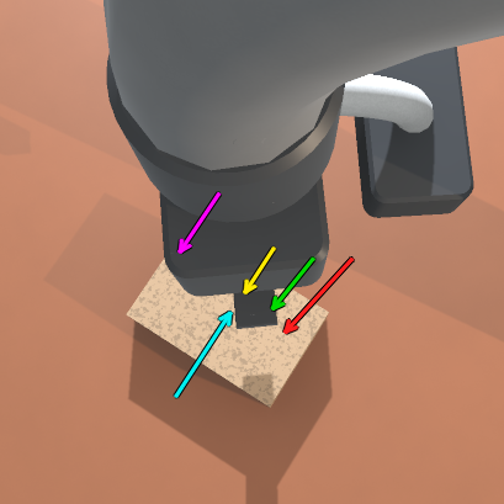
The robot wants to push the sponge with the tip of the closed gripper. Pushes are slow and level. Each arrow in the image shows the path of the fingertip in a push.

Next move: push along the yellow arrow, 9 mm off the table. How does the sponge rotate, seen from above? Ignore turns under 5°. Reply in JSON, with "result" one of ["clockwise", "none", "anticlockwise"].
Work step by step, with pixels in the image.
The push goes from (273, 248) to (245, 291).
In the image, it goes mostly down.
The center of mass is at (229, 316).
The push's line passes through the center of mass.
Pushing down, through the center of mass, slides it with almost no turn.
Answer: {"result": "none"}
